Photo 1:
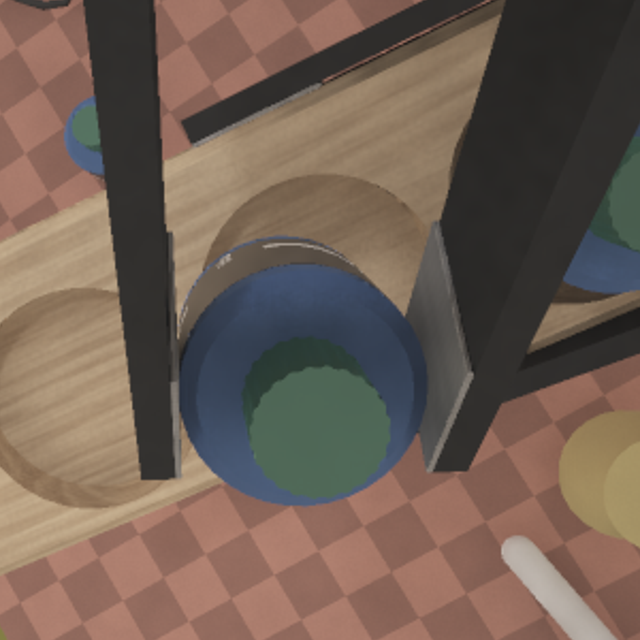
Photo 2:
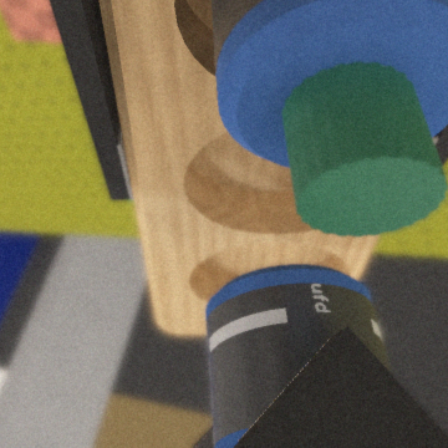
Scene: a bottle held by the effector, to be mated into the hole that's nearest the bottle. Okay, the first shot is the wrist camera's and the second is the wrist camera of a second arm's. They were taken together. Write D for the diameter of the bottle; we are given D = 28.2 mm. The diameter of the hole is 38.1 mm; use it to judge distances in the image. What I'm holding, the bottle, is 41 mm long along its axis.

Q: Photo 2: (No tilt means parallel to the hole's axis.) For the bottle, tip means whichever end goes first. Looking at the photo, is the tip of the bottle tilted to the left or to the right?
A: To the left.

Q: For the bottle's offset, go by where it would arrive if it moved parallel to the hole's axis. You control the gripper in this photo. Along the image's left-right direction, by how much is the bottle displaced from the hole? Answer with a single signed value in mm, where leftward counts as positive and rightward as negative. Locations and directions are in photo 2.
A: +3.0 mm

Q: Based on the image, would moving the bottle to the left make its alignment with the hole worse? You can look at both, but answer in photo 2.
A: Yes

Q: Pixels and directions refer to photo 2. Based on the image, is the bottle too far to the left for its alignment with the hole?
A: Yes

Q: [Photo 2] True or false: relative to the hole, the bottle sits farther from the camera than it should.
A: True

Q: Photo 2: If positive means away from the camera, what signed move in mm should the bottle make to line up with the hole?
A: -7.4 mm

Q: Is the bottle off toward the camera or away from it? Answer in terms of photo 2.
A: away
